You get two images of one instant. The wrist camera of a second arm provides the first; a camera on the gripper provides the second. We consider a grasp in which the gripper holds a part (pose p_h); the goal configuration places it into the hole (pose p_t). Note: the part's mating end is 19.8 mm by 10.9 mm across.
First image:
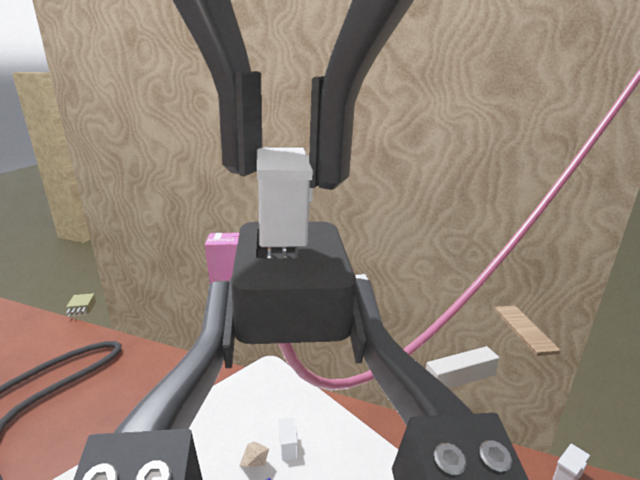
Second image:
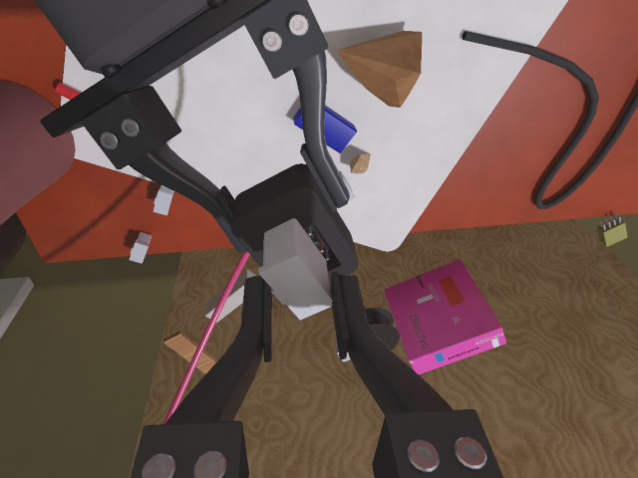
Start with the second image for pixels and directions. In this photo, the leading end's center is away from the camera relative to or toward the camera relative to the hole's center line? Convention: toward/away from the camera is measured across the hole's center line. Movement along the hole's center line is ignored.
Toward
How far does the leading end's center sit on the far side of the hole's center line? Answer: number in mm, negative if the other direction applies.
-9.5
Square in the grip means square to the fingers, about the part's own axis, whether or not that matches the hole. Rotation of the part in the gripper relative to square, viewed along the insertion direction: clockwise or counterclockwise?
Counterclockwise
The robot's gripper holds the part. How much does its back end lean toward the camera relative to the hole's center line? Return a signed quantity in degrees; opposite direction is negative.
0
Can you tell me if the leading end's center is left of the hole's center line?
Yes
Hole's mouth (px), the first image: x=276, y=241
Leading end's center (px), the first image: x=282, y=230
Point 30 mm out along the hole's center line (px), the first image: x=276, y=132
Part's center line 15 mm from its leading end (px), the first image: x=282, y=170
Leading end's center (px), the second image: x=296, y=247
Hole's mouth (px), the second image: x=313, y=252
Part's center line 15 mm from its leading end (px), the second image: x=298, y=282
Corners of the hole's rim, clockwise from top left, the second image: x=284, y=238, x=314, y=224, x=342, y=265, x=313, y=278
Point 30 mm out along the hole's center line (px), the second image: x=322, y=322
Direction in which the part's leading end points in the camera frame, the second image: [-0.07, -0.61, 0.79]
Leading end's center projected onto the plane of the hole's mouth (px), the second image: x=294, y=231
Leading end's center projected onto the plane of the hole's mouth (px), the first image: x=281, y=260
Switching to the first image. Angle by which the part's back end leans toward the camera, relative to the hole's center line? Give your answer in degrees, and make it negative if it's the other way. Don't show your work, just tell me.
0
